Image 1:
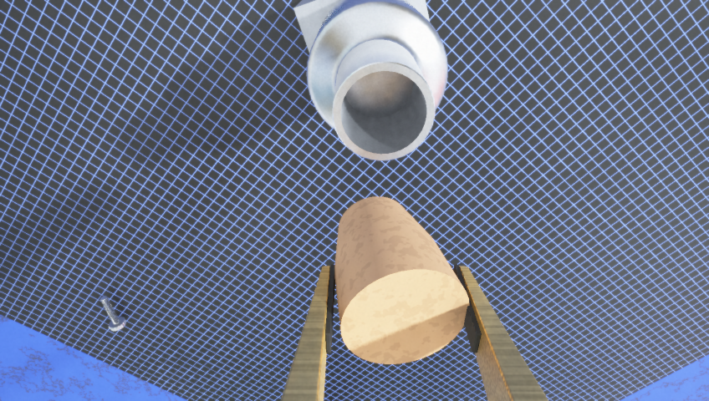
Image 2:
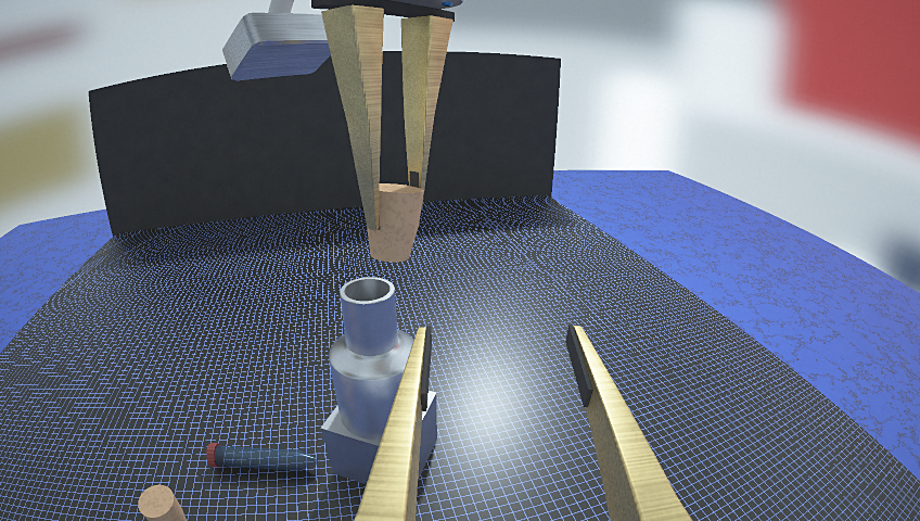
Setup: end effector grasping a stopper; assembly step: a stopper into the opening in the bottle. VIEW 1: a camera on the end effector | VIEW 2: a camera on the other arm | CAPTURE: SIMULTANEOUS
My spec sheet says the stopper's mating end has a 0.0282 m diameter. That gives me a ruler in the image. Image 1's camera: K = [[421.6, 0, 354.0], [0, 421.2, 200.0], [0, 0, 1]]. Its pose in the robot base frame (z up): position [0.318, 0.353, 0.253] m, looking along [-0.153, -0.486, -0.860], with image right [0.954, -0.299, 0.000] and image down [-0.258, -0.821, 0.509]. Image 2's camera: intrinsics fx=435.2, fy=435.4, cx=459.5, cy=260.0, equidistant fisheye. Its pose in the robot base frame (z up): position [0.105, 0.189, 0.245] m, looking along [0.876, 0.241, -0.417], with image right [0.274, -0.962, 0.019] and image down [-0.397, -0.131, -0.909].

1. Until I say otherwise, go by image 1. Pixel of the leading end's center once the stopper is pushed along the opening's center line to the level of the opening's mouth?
(370,179)
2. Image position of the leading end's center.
(373,227)
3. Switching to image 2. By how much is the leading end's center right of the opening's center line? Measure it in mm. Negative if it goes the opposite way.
15
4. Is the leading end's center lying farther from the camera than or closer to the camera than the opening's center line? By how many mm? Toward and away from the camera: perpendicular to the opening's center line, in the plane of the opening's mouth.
Closer, 20 mm
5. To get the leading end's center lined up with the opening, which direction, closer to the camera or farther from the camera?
Farther
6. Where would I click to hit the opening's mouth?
(367,289)
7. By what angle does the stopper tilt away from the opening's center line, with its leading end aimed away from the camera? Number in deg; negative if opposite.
-6
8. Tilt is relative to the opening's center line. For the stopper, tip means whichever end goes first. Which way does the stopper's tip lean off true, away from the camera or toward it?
Toward
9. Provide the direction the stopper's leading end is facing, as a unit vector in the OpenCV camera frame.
[-0.12, 0.95, 0.30]
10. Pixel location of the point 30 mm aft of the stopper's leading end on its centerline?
(394,201)
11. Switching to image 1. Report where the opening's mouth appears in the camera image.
(383,114)
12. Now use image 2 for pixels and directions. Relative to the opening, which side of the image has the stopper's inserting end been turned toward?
Left
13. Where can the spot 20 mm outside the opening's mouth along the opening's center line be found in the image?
(364,259)
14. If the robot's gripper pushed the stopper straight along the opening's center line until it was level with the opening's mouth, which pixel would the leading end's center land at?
(392,304)
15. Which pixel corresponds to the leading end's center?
(389,255)
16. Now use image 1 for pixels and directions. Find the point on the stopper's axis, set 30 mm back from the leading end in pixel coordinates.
(398,297)
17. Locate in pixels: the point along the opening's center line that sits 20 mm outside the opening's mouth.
(387,137)
